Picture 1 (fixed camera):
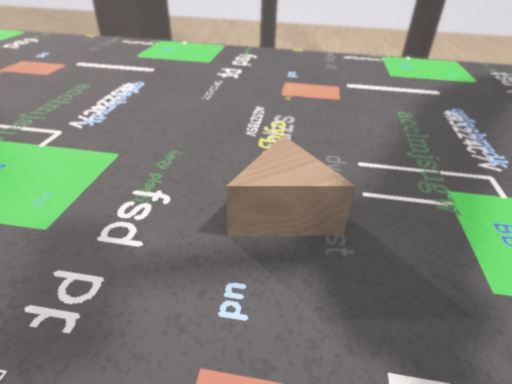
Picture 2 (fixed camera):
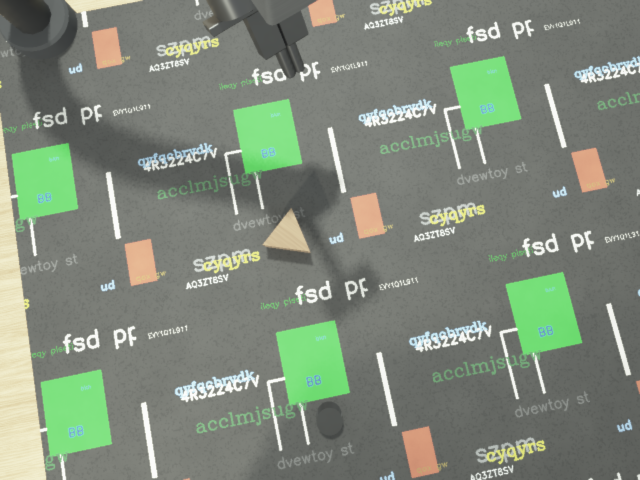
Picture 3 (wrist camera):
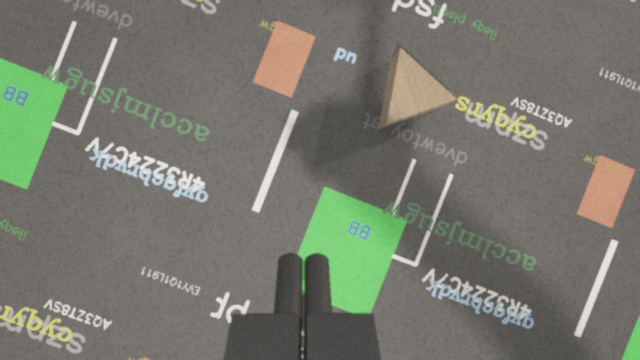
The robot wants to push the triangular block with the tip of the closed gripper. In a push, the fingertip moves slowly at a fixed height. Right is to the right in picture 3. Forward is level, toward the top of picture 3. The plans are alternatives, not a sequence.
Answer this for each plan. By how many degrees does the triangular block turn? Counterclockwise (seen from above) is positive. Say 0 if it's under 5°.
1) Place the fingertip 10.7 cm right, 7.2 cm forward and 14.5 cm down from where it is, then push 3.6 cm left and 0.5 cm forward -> -20
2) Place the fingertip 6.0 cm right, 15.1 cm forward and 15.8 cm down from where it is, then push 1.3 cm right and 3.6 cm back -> 0
